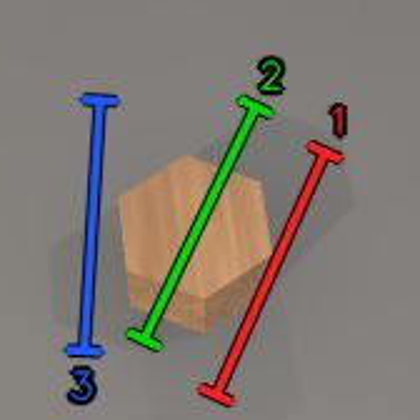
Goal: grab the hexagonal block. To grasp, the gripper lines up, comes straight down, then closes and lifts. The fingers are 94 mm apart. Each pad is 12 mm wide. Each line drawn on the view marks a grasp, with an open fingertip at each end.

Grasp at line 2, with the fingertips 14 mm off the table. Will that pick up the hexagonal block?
Yes.
